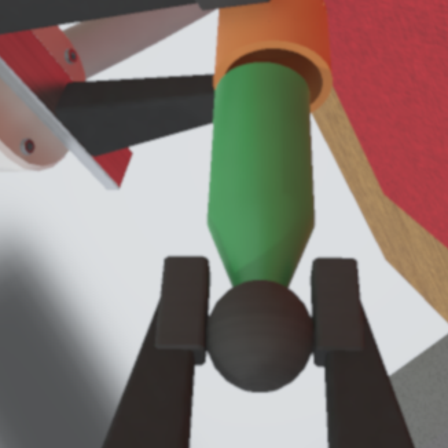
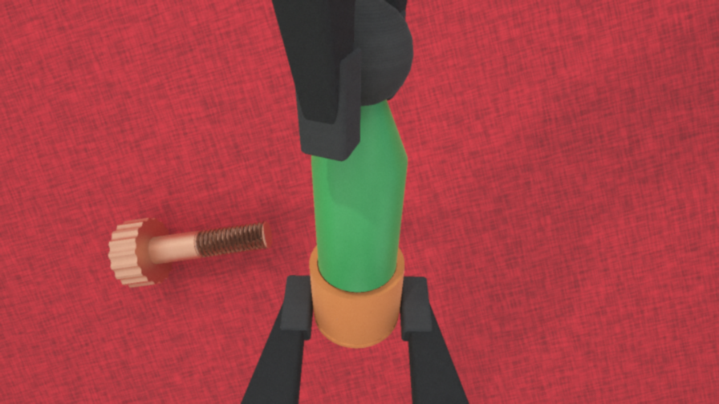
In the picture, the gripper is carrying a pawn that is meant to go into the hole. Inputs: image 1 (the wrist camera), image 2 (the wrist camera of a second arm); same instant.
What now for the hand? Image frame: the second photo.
Shift the pawn 2.6 mm farther from the camera. Then guide it straight in.
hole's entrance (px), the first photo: [272, 84]
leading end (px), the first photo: [262, 94]
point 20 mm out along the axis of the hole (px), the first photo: [273, 153]
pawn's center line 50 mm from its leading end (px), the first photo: [260, 296]
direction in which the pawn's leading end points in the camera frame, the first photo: [0.01, -0.80, 0.60]
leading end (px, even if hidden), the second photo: [357, 262]
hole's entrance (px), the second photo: [357, 260]
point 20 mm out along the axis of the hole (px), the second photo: [357, 207]
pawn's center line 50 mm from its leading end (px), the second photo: [360, 91]
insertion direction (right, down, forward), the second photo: [-0.01, 0.78, 0.62]
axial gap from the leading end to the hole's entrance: 2.2 mm
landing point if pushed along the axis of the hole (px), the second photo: [357, 267]
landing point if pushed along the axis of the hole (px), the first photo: [262, 87]
